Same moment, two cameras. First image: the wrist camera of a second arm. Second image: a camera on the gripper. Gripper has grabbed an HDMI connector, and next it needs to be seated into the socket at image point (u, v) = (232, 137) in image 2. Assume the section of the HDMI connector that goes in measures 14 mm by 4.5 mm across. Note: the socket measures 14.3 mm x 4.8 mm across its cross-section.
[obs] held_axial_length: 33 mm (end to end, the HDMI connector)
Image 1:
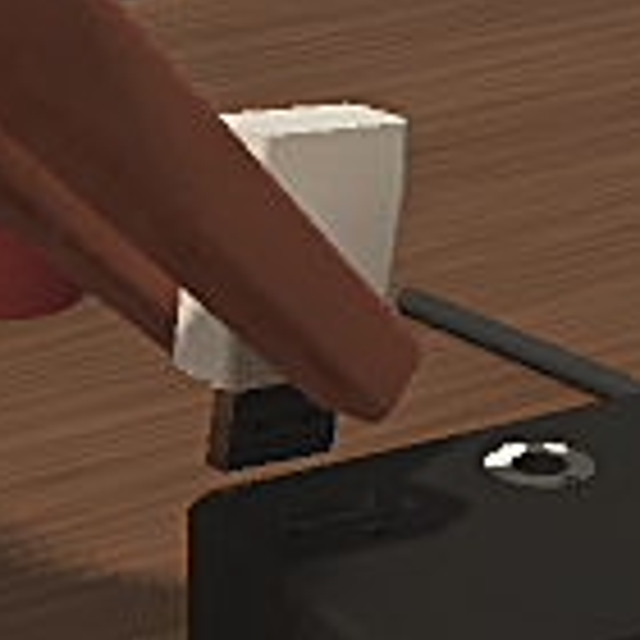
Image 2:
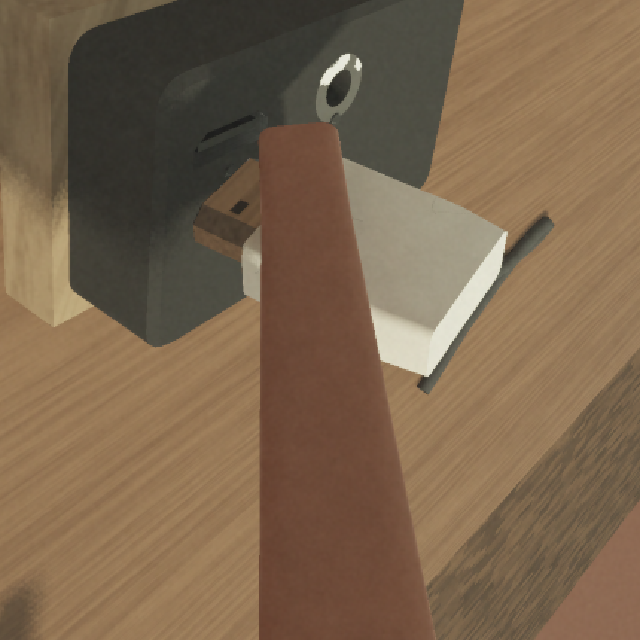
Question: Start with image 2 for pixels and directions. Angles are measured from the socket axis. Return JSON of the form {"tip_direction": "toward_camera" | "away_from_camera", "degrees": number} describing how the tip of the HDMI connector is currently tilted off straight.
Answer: {"tip_direction": "toward_camera", "degrees": 6.3}

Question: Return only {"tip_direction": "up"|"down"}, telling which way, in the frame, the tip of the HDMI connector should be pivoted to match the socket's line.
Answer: {"tip_direction": "up"}

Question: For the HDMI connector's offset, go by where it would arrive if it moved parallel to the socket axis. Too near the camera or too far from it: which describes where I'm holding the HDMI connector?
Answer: Too near the camera.

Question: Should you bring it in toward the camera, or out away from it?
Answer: Out away from it

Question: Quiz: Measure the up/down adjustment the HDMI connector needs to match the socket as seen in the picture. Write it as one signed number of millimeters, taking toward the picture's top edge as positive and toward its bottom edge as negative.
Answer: +6.6 mm

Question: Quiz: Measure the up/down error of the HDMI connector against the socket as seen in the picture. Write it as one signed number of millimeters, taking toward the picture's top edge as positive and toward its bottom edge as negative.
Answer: -6.6 mm

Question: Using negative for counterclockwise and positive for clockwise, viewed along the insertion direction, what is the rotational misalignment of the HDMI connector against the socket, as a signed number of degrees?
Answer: -12.3°
